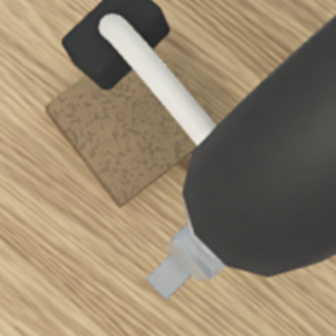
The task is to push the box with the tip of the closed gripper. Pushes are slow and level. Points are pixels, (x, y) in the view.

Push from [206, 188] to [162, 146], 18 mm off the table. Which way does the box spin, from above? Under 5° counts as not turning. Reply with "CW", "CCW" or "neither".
neither
